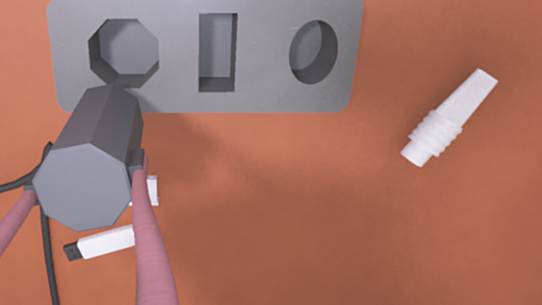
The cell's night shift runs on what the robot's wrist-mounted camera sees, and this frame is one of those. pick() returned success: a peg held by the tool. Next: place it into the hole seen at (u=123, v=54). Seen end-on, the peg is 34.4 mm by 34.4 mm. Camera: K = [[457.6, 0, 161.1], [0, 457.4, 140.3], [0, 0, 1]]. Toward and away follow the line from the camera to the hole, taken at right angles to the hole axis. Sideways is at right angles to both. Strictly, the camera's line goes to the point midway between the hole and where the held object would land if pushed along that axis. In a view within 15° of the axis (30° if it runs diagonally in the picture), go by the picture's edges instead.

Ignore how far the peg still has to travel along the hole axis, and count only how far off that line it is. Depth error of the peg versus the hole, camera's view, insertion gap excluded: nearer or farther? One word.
farther

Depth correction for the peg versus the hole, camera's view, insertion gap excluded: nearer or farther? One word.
nearer

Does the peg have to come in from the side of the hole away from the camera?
Yes

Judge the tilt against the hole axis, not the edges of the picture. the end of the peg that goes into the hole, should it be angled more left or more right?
right

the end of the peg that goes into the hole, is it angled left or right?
left

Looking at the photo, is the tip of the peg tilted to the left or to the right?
To the left.

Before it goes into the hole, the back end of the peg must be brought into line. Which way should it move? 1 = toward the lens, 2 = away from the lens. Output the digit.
2

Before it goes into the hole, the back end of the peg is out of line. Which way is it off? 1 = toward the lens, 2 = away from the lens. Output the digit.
1
